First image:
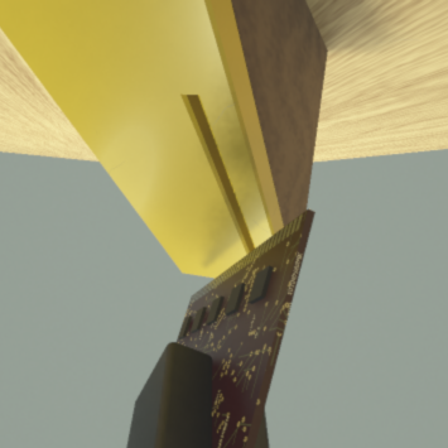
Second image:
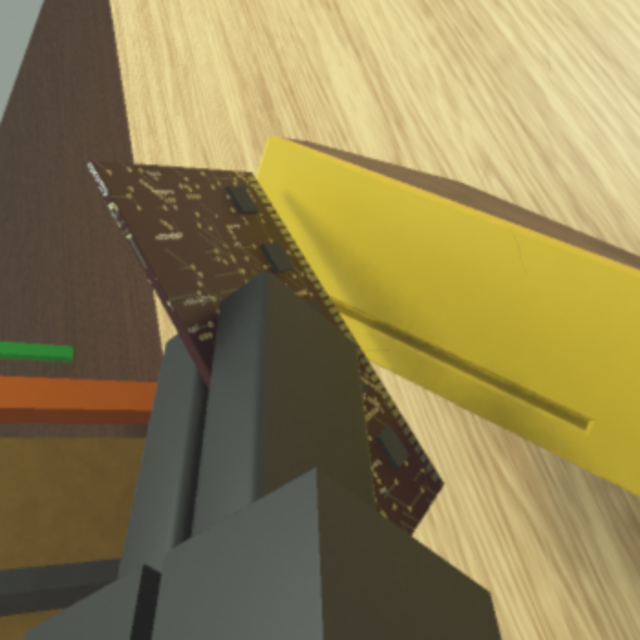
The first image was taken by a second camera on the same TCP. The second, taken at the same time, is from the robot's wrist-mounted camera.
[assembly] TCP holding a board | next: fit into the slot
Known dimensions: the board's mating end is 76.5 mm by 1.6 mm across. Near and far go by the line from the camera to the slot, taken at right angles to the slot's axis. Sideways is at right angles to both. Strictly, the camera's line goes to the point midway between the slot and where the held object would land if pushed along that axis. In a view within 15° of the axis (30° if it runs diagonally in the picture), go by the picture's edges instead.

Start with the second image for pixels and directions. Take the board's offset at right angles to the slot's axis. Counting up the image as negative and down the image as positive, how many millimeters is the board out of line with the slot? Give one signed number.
-9.8 mm

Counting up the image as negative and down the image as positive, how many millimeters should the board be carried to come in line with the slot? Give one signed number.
+9.8 mm

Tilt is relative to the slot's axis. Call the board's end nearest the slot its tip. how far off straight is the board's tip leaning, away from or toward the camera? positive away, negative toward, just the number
+2°

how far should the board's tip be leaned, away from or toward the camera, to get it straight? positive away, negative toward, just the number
-2°

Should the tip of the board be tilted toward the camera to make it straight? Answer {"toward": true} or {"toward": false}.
{"toward": true}

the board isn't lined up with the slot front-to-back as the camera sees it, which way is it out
back, away from the camera

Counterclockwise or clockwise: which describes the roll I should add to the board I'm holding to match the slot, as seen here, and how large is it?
Counterclockwise, 35°.

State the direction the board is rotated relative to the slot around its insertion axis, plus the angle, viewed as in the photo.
clockwise, 35°
